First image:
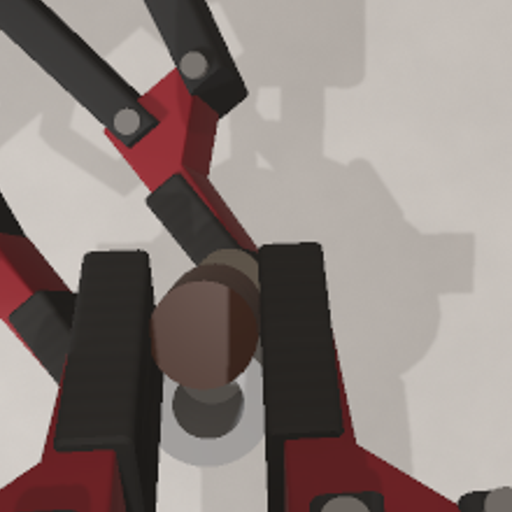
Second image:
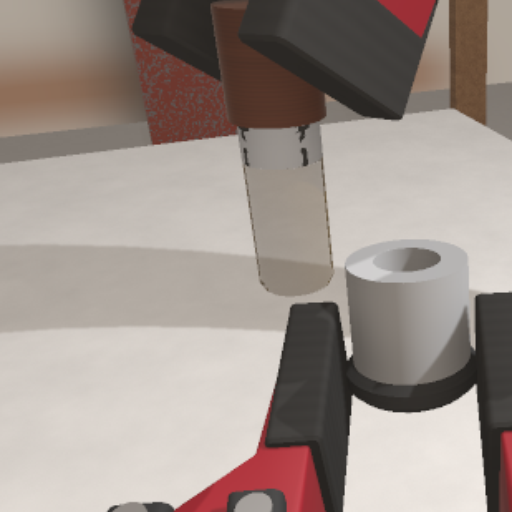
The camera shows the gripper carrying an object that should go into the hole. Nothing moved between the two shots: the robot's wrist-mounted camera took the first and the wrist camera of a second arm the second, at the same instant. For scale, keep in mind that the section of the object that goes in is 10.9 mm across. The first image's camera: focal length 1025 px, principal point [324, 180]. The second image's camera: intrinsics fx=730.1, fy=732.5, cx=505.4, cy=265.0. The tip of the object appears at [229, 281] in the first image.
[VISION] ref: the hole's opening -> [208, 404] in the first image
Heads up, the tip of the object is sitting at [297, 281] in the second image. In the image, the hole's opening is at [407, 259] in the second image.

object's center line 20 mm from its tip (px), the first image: [218, 304]
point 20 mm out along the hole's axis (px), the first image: [203, 450]
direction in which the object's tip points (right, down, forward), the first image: [-0.01, -0.06, 1.00]
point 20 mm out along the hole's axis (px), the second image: [400, 144]
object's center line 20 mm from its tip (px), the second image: [282, 154]
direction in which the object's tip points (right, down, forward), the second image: [-0.02, 0.90, 0.43]
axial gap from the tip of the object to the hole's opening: 2.2 mm
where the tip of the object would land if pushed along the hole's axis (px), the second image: [299, 294]
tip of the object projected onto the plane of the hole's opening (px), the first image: [229, 279]
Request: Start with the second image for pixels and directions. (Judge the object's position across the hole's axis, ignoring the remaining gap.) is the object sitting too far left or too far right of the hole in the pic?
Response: too far left
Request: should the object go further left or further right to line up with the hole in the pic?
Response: further right
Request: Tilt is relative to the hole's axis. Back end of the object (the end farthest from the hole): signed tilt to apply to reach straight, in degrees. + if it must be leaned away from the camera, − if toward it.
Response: 5°
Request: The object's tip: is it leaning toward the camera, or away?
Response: away
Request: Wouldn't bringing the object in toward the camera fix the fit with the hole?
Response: No
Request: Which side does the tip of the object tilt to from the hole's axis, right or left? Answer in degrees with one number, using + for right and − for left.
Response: 0
